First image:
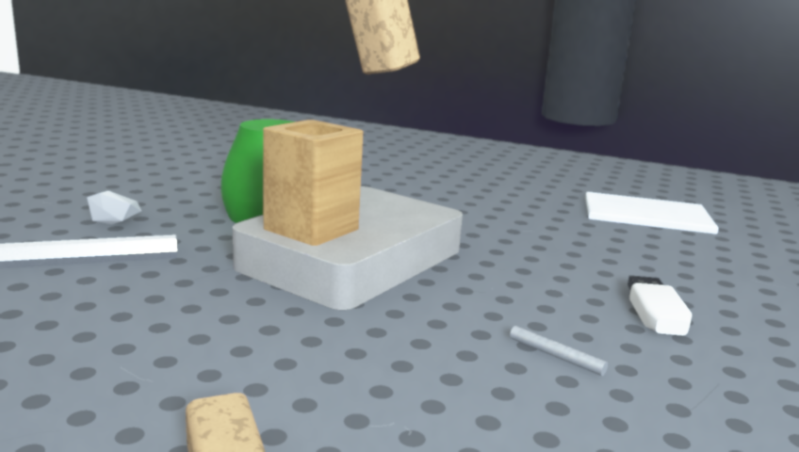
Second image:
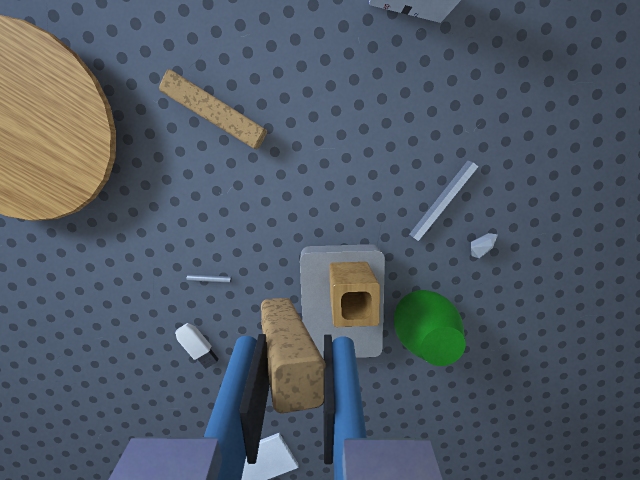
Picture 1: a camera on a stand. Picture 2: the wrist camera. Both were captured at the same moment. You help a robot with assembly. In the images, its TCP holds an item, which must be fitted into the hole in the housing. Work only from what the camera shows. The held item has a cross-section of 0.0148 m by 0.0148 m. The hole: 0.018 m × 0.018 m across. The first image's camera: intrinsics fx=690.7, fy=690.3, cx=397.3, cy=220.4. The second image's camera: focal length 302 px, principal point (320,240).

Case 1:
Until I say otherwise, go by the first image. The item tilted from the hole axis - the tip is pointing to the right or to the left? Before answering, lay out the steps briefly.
Tip at (391,67)
10 mm back along its center line: (384,35)
If it were straight, that would be at (393,35)
The difference has a component of 9.1 px to the left
At about 3.19 px/mm, that's 9.1 / 3.19 = 2.9 mm
Its tail end leans asin(2.9 / 10) = 17° that way, so its tip points to the right
Answer: right
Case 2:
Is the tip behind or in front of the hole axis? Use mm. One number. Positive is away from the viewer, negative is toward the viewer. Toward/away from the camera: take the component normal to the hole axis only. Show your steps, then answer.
The first image: tip at (391,67), hole at (313,129)
The second image: tip at (276,312), hole at (356,305)
Let g be the gap along the axis, d the offset away from the first image's camera, and s the offset to the right in the first image
s ≈ 26.1 mm
In the first image it looks 20.4 mm out along the axis: 0.98 g + 0.2 d - 0.01 s = 20.4
In the second image it looks -6.9 mm out along the axis: 0.46 g + 0.81 d + 0.35 s = -6.9
Solving: g = 28.4 mm, d = -35.9 mm
Answer: -35.9
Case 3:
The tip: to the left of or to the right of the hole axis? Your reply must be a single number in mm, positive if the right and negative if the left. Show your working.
Tip at (391,67), hole at (313,129)
Gap along the axis ≈ 28.4 mm
Pushed straight in, it lands at (387,154)
Its miss has a component of 73.8 px to the right
Scale that way ≈ 2.83 px/mm
Offset = 73.8 / 2.83 = 26.1 mm
Answer: +26.1
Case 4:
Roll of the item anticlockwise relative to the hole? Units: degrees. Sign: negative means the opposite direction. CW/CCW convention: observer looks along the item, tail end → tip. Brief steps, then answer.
Across its tip, its midline runs from (376,69) to (408,65)
Matched to the hole, that would run from (375,69) to (408,65)
So it's rolled about 2° clockwise
Answer: -2
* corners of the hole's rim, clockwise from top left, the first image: (279,128), (311,122), (347,129), (315,136)
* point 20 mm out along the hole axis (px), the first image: (314,75)
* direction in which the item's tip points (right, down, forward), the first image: [0.23, 0.92, 0.33]
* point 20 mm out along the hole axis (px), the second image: (361,323)
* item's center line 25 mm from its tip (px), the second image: (282,330)
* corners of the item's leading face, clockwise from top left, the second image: (262,300), (289,298), (290,324), (263,327)
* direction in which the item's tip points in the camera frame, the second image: [-0.23, -0.06, 0.97]
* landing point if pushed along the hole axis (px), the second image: (282,289)
